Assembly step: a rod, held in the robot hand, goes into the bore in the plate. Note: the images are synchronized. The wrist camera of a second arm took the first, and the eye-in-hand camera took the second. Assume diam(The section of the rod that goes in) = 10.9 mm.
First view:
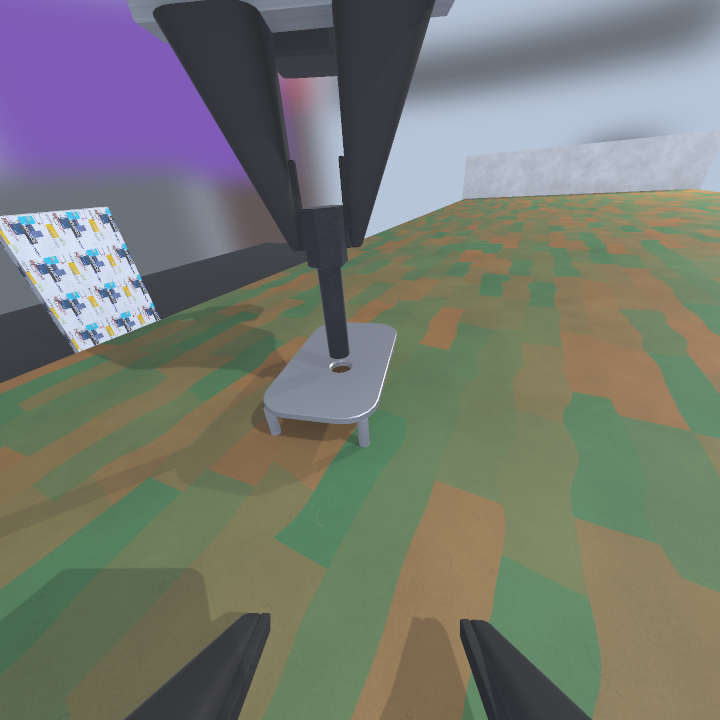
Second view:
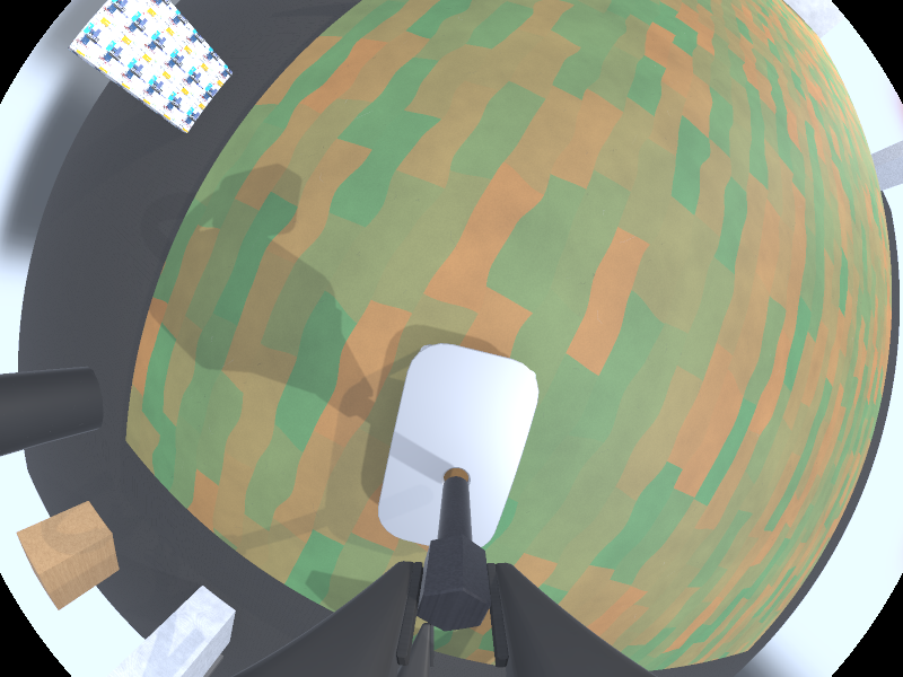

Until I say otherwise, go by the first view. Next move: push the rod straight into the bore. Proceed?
Yes. It's lined up and straight, so slide it straight in.
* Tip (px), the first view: (339, 353)
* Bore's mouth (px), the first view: (340, 366)
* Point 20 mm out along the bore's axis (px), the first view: (336, 333)
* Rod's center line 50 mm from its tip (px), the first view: (327, 254)
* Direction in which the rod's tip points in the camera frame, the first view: [0.07, 0.84, 0.53]
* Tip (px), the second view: (455, 487)
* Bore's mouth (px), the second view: (456, 480)
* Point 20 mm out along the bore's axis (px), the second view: (455, 502)
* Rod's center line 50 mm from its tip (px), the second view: (454, 565)
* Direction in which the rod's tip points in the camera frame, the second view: [0.02, -0.01, 1.00]
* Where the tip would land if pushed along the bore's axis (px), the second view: (456, 479)
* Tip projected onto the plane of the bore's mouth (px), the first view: (340, 366)
